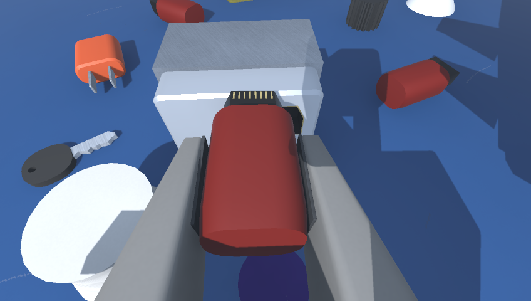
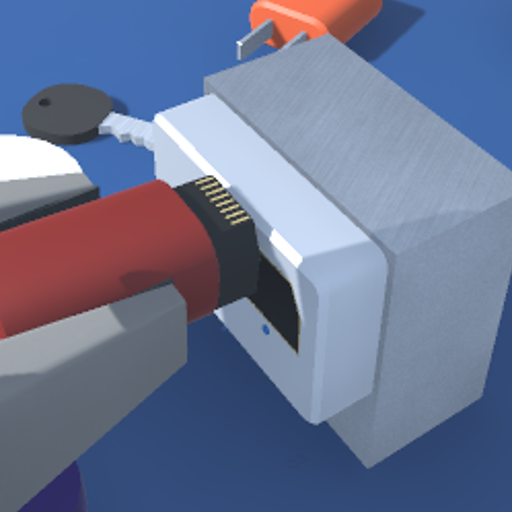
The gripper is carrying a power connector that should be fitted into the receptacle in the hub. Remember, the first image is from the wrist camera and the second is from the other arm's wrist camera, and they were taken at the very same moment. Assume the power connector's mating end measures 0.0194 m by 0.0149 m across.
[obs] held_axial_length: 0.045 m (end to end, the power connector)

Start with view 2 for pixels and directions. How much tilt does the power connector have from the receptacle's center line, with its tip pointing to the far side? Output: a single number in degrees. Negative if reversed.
2

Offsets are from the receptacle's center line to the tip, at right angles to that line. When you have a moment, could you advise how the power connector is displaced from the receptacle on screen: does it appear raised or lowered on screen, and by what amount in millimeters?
Raised, 13 mm

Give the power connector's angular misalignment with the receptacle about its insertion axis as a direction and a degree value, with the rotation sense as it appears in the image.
clockwise 2 deg

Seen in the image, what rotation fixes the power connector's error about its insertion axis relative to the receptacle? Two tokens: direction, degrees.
anticlockwise 2
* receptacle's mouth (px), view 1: (277, 121)
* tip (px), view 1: (253, 108)
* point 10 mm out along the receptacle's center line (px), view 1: (279, 142)
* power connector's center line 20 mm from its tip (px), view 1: (253, 155)
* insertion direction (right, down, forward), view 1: [-0.05, -0.82, 0.58]
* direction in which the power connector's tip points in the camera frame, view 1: [-0.04, -0.78, 0.62]
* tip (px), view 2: (230, 227)
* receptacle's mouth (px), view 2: (267, 290)
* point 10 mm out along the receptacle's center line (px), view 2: (220, 313)
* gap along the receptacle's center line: 2 mm
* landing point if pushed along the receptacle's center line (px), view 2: (241, 223)
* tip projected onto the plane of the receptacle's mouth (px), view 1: (252, 104)

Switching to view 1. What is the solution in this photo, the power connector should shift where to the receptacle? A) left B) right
B

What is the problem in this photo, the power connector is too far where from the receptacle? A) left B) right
A
